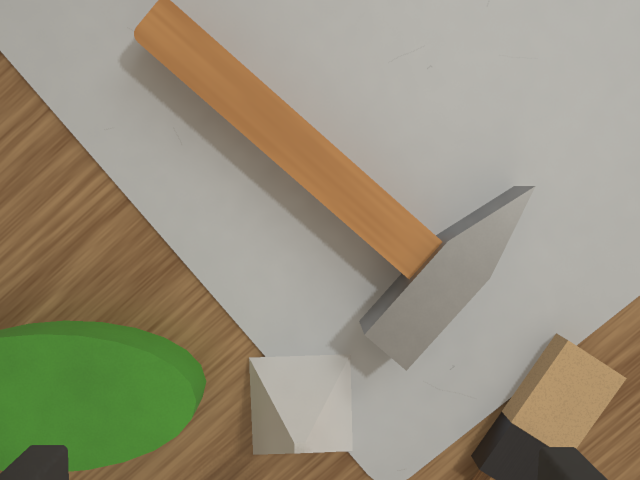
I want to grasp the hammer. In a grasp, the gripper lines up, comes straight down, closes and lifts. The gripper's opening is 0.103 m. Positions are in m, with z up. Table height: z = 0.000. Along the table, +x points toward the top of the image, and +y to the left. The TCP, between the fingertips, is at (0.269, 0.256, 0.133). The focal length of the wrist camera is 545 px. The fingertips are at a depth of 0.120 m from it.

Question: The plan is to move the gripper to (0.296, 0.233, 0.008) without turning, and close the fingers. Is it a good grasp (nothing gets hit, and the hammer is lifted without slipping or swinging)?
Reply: No.
